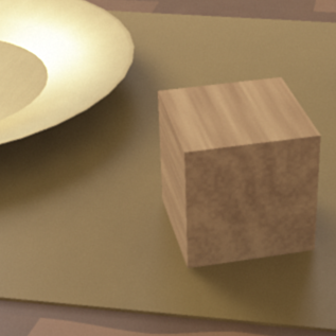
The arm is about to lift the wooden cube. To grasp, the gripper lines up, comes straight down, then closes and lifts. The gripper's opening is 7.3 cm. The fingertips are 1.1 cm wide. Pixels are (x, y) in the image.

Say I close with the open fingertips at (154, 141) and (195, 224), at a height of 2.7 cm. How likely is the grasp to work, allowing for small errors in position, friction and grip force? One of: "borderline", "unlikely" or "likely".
likely
